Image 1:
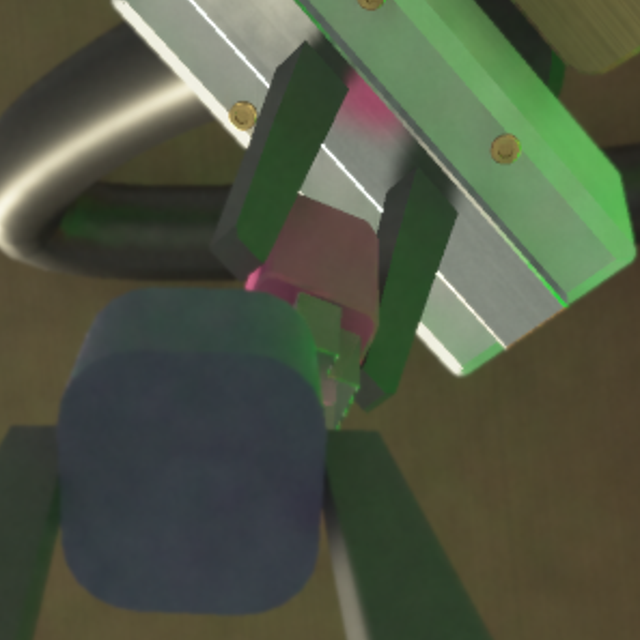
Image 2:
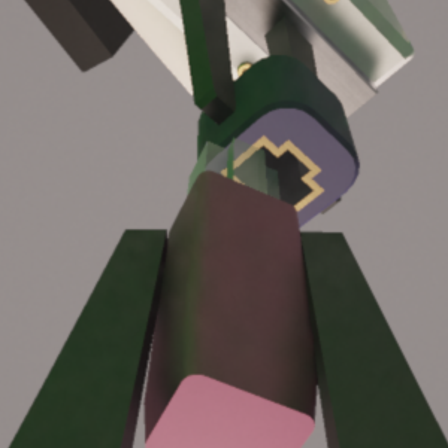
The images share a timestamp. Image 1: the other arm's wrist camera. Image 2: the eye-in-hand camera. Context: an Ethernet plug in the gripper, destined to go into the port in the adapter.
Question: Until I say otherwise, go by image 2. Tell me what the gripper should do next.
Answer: Tilt the Ethernet plug's tail end 5 deg farther from the camera, pivoting on its tip. Roll it 20 deg clockwise, as seen from its tail end. Move the Ethernet plug 6.1 mm right and 7.2 mm farther from the camera. Then guide it straight in.
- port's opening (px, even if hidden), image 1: (198, 418)
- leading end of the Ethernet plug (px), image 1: (293, 392)
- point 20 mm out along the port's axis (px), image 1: (205, 350)
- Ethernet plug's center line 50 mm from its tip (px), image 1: (314, 253)
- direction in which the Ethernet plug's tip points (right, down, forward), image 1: [-0.16, 0.44, -0.88]
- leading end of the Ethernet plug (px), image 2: (233, 173)
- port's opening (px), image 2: (272, 181)
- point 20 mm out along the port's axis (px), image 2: (282, 255)
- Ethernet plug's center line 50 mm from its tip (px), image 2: (229, 398)
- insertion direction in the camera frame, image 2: [0.01, -0.58, 0.82]
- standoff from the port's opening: 8.0 mm
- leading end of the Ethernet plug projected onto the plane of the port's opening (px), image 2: (231, 147)
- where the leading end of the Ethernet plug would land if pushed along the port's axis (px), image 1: (296, 423)
